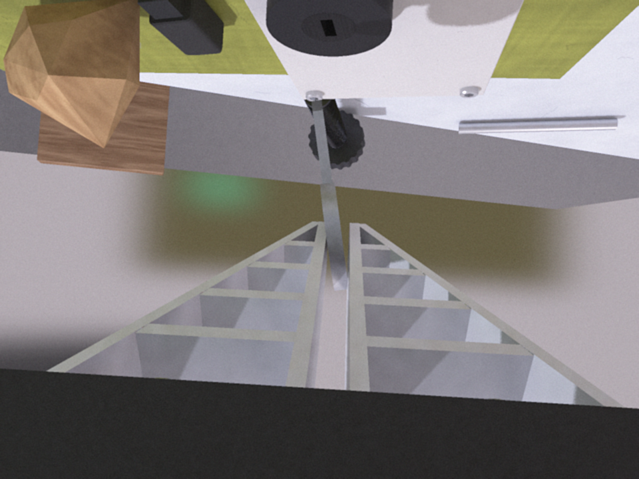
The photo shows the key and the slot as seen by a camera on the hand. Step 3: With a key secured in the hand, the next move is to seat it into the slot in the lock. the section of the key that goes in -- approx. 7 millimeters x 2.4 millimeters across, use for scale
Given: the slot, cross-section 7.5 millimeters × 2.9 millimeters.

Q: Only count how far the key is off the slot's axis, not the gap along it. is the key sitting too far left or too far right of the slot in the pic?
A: too far left
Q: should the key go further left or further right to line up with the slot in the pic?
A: further right
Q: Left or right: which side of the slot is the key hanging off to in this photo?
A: left
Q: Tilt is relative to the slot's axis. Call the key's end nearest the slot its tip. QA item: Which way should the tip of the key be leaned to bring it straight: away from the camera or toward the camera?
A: The tip should be leaned 7° away from the camera.
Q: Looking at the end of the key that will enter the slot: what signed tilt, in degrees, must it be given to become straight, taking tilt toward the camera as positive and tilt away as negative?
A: -7°
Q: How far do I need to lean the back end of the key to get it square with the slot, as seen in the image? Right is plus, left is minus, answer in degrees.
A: -10°
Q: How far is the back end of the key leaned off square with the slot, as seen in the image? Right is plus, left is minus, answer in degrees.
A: 10°
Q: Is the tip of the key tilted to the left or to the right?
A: The tip is tilted to the left.
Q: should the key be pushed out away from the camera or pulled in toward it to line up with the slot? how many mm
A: pulled in toward the camera, 5 mm
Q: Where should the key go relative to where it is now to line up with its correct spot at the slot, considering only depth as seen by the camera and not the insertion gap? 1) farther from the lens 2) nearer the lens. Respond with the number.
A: 2
